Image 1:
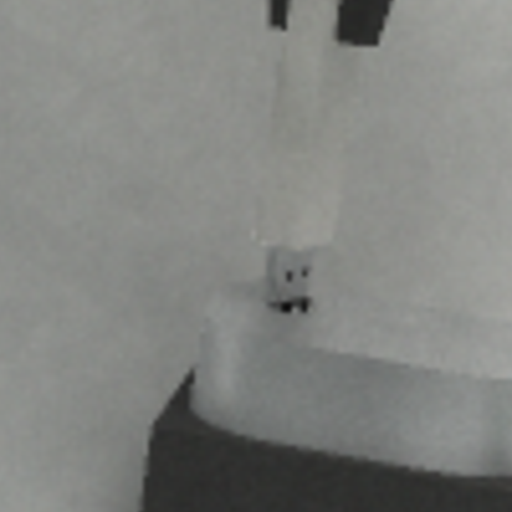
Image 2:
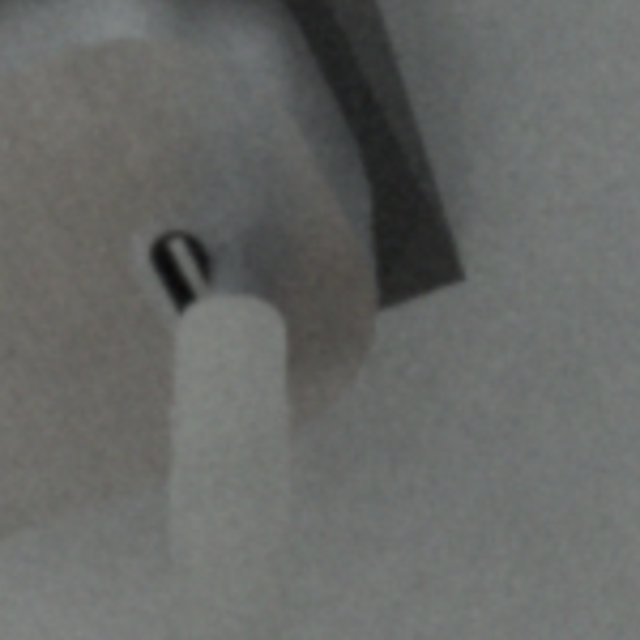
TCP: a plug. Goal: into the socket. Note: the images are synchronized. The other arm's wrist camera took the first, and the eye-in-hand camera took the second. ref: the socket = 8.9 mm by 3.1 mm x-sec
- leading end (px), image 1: (284, 299)
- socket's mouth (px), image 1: (295, 304)
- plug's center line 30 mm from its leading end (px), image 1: (323, 47)
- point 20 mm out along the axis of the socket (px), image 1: (321, 137)
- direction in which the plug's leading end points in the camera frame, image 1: [-0.16, 0.98, 0.11]
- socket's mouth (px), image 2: (198, 294)
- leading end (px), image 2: (231, 304)
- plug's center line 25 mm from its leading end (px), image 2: (230, 622)
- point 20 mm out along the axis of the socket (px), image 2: (193, 539)
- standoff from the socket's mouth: 0.1 mm
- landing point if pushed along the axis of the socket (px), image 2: (231, 302)
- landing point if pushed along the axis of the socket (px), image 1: (284, 300)
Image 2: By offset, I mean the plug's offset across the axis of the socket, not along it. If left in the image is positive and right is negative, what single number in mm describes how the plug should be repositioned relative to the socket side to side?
+1.9 mm
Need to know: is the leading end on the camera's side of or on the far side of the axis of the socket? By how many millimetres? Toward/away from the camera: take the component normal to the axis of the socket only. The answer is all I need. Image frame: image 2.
far side, 0.5 mm
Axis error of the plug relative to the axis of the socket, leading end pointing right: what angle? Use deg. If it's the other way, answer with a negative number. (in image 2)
0
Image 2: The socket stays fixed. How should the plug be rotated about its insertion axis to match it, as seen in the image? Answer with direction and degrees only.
counterclockwise 24 degrees
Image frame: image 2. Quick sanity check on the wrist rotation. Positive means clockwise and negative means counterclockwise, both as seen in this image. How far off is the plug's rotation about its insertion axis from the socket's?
24°
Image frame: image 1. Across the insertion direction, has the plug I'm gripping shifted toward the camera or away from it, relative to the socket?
It has shifted away from the camera.
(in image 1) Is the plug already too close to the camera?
No
